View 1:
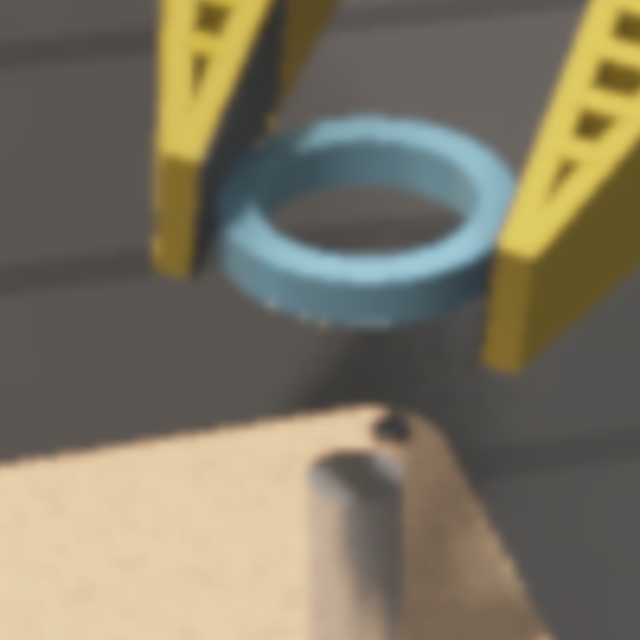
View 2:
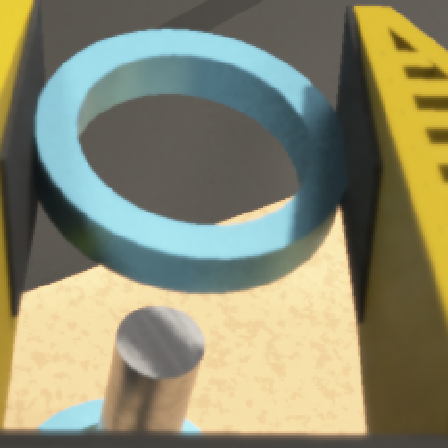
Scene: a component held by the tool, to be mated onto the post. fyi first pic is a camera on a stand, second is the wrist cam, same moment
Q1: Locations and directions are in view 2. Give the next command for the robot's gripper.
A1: It's lined up and straight, so guide it straight on.
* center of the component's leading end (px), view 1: (367, 245)
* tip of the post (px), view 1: (353, 474)
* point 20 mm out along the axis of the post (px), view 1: (352, 299)
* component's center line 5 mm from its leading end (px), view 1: (367, 199)
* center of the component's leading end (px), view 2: (186, 174)
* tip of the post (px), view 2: (160, 341)
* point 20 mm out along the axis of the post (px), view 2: (191, 216)
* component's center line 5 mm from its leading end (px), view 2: (195, 135)
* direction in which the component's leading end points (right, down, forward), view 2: [-0.18, 0.67, 0.72]
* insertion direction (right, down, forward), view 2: [-0.18, 0.67, 0.72]
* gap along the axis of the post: 26.0 mm
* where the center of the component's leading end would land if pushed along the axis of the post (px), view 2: (147, 342)
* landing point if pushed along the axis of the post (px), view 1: (369, 474)
